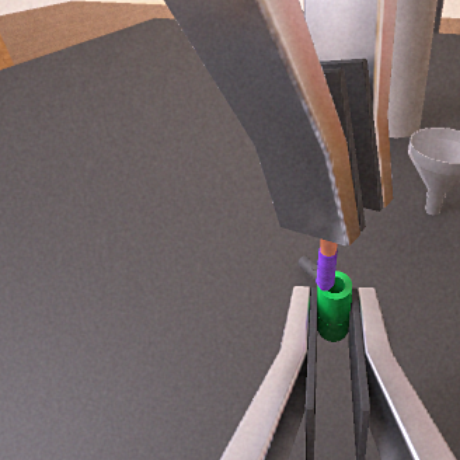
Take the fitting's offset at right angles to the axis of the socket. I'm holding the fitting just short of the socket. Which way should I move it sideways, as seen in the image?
Right.
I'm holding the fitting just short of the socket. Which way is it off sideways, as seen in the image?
Left.
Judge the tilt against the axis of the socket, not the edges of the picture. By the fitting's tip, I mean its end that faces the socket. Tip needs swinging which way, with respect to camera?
Away from the camera.
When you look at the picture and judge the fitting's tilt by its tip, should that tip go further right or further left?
The tip should go further right.
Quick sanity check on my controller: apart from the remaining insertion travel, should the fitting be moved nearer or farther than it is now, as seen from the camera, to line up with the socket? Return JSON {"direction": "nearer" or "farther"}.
{"direction": "farther"}
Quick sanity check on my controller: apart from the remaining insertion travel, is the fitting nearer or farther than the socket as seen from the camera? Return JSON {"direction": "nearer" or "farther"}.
{"direction": "nearer"}
